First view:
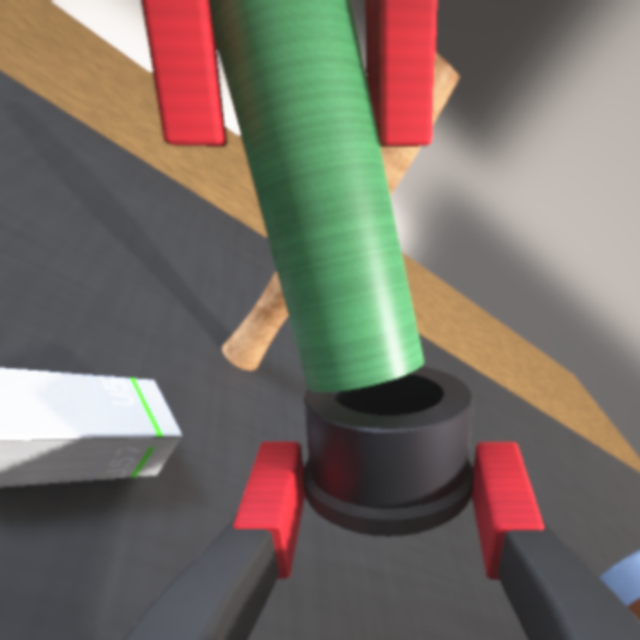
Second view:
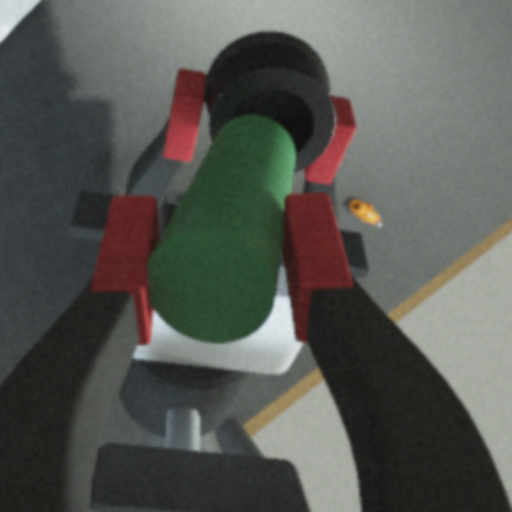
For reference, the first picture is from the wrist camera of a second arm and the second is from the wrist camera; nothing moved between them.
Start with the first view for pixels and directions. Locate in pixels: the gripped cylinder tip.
[365, 373]
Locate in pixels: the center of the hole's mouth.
[388, 391]
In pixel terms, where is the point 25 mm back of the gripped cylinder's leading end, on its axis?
[334, 241]
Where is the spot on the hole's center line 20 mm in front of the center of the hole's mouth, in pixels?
[388, 296]
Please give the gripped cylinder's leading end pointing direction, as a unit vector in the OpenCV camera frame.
[0.21, 0.94, 0.27]
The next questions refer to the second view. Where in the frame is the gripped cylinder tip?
[252, 155]
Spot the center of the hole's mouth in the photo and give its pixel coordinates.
[272, 127]
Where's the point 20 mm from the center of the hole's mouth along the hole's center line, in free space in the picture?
[279, 168]
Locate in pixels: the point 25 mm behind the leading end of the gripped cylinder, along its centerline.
[240, 193]
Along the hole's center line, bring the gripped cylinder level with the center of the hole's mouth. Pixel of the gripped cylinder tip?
[251, 142]
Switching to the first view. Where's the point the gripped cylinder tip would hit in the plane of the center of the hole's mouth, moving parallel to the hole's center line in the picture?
[365, 403]
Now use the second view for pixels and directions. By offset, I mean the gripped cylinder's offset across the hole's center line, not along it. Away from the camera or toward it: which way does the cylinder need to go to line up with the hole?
toward
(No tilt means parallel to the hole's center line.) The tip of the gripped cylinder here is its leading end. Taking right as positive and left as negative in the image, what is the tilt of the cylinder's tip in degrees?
8°
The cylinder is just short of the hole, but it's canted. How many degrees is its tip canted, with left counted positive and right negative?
-8°
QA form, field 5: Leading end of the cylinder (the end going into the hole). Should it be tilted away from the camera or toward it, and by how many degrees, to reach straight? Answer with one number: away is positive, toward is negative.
-14°
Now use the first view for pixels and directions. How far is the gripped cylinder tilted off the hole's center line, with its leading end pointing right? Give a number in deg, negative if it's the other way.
12
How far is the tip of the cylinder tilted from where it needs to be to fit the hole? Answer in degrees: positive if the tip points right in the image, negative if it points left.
+12°
